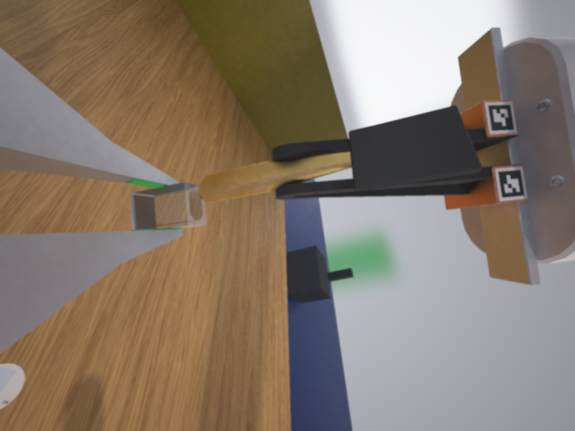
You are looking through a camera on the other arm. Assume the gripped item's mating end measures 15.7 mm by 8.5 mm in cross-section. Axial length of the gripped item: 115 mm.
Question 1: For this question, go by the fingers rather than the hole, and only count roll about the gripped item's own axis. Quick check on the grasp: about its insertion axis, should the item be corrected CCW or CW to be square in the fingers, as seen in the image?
CCW
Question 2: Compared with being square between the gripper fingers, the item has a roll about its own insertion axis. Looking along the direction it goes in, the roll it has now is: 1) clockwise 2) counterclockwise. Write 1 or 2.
1
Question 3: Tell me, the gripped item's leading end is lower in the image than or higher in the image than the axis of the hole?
Higher
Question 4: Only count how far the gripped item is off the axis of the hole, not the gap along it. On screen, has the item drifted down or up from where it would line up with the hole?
Up
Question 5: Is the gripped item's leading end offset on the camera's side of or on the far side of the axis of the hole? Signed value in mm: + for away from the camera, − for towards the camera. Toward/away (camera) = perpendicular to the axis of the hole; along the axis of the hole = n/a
-0.6
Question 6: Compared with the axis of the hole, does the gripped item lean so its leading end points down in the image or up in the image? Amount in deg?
Down, 1°
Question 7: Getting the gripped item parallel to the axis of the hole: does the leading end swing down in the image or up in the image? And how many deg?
Up, 1°
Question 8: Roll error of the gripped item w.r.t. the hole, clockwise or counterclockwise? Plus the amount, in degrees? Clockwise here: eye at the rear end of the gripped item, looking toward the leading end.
Clockwise, 26°
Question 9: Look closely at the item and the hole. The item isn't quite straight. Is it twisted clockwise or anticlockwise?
clockwise
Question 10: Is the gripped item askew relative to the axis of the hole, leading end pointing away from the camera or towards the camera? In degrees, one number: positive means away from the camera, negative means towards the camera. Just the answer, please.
+1
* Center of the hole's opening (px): (196, 204)
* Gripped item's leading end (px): (202, 189)
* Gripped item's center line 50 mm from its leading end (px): (292, 171)
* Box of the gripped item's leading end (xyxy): [197, 181, 206, 198]
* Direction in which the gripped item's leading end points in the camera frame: [-0.93, 0.12, 0.35]
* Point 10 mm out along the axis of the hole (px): (211, 202)
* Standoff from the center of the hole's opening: 6.2 mm
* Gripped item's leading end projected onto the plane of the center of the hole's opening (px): (192, 191)
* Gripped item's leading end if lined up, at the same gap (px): (205, 203)
